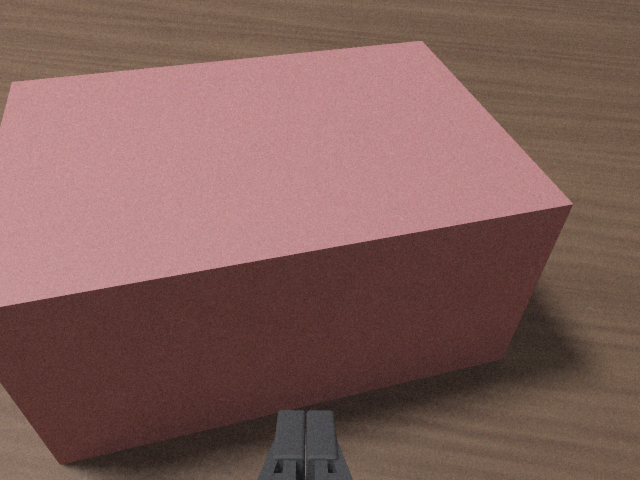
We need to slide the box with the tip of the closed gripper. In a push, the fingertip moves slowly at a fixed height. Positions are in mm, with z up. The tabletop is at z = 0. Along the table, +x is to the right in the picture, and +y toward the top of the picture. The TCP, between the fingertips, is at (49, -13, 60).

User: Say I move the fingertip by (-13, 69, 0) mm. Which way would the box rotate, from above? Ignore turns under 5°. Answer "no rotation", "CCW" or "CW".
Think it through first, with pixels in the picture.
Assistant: The push goes from (305, 423) to (270, 232).
In the picture, it goes mostly up.
The center of mass is at (264, 224). Projected to the push's height, it's at (262, 188).
The push's line passes through the center of mass.
Pushing up, through the center of mass, slides it with almost no turn.
Answer: no rotation

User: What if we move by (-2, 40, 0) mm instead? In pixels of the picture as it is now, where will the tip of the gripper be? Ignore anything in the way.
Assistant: (300, 299)

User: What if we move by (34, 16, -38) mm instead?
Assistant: (411, 434)

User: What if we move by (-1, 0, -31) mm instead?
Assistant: (300, 475)
